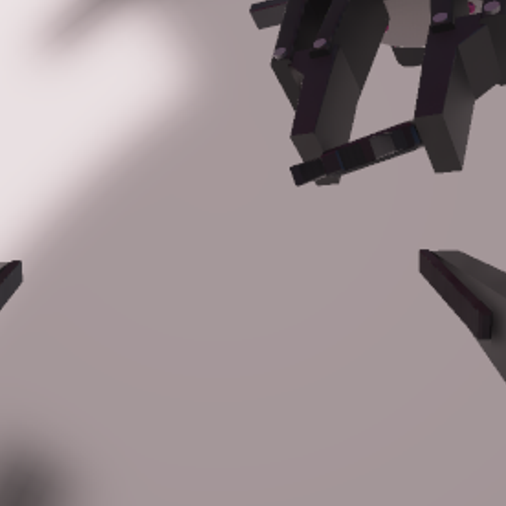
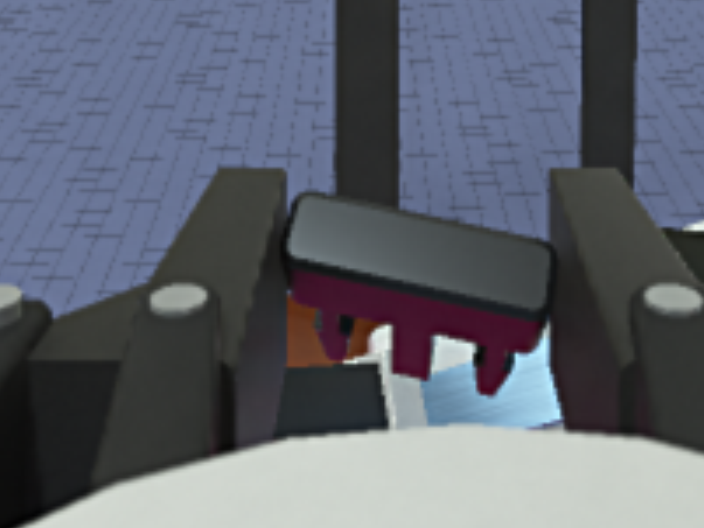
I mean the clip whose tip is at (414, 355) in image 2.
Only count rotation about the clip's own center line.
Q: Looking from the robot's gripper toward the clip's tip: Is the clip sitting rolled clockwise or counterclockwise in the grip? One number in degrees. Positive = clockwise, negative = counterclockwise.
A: 11.9
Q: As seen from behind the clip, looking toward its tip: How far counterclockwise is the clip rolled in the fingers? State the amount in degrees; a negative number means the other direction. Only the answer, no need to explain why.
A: -11.9
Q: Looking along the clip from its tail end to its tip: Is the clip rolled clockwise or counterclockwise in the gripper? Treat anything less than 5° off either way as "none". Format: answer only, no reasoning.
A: Clockwise
